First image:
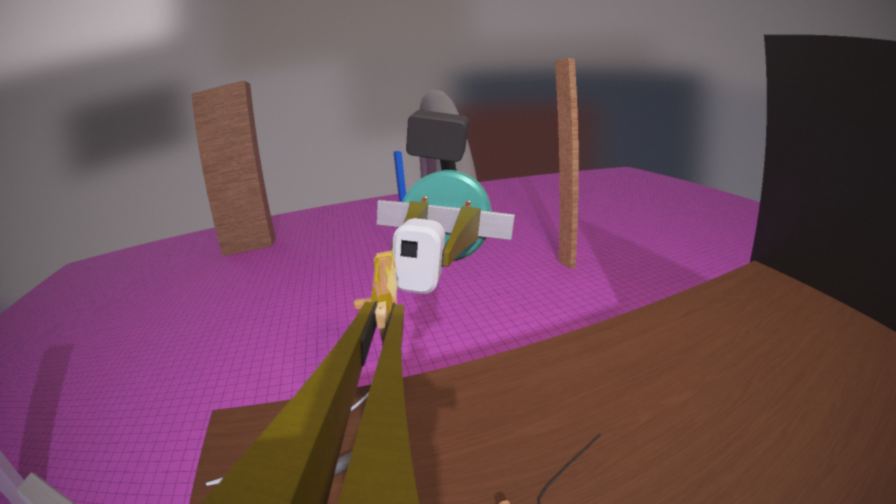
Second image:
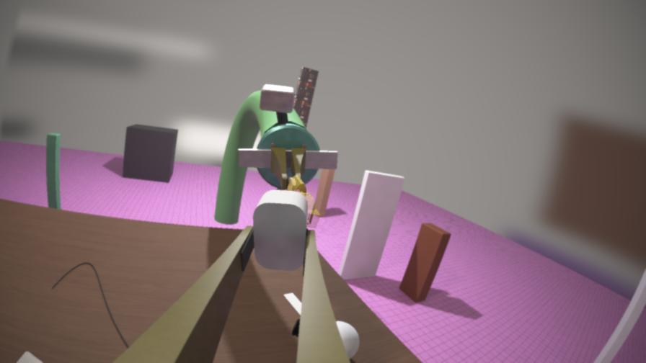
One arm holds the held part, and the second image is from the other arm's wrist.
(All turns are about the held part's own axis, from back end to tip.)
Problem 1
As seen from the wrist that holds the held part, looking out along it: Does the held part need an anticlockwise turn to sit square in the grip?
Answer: No
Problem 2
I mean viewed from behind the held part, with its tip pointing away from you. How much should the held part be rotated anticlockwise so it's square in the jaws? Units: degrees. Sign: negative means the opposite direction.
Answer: -12
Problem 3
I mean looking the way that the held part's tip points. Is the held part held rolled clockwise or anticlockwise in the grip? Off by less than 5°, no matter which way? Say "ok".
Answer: Anticlockwise
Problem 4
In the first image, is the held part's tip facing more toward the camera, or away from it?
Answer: Away
